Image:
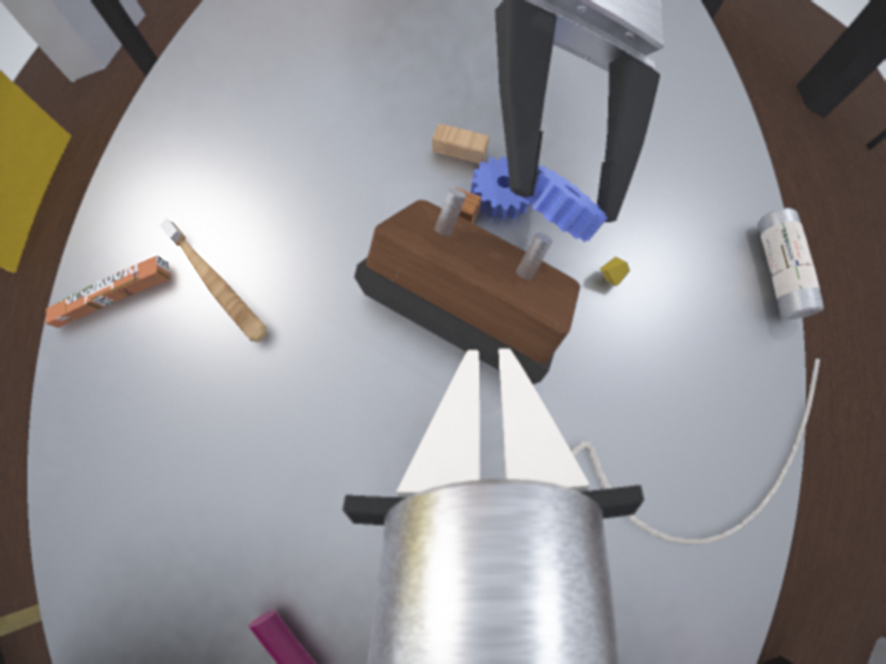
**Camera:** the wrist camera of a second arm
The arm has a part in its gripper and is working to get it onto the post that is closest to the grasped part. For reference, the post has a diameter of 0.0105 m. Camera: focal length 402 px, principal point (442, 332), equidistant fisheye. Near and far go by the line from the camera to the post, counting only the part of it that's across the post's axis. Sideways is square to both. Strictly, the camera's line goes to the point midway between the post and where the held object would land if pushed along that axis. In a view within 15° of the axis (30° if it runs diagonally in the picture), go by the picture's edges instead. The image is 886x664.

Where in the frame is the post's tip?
(544, 237)
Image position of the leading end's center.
(555, 213)
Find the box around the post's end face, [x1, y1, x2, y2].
[535, 232, 552, 243]
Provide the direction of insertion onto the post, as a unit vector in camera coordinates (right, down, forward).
[-0.31, 0.69, 0.66]
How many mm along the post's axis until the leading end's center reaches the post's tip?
15.9 mm
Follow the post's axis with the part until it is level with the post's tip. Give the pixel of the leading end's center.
(542, 237)
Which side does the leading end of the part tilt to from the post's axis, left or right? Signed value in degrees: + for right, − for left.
-9
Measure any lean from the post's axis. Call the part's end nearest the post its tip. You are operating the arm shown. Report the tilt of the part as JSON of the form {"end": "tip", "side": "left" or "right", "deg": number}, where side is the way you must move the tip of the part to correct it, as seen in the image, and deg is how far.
{"end": "tip", "side": "right", "deg": 9}
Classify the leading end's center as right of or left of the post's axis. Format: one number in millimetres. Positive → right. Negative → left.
-0.9
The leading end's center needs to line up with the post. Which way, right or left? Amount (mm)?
Right, 0.9 mm
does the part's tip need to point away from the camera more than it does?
yes
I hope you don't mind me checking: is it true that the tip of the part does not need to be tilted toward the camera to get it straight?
Yes
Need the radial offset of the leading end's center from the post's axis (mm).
0.9 mm
